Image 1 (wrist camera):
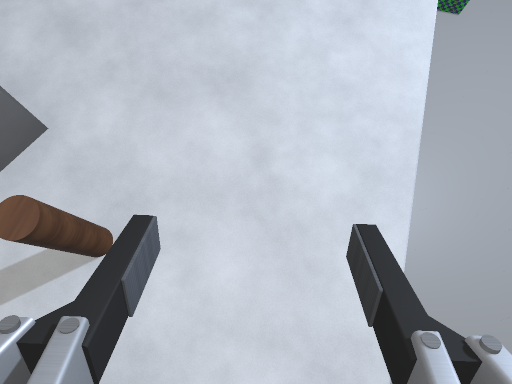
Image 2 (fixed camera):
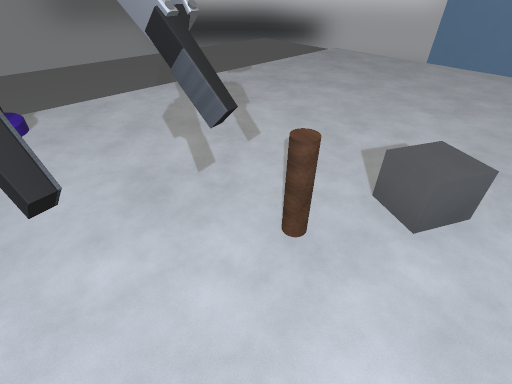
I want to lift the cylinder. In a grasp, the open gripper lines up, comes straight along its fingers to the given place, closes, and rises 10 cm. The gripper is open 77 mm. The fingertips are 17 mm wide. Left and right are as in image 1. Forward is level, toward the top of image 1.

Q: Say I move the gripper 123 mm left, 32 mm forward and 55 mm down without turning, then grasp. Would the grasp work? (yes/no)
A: yes

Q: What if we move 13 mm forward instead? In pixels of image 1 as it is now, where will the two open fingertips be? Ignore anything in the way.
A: [161, 202] and [347, 210]

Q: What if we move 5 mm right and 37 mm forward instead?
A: [176, 147] and [354, 154]

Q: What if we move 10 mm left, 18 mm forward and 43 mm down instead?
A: [164, 212] and [307, 218]

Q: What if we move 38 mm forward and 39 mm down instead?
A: [183, 173] and [324, 179]

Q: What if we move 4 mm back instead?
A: [158, 243] and [350, 251]

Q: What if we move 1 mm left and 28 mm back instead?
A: [150, 305] and [351, 314]

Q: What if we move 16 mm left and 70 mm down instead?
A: [163, 250] and [290, 256]
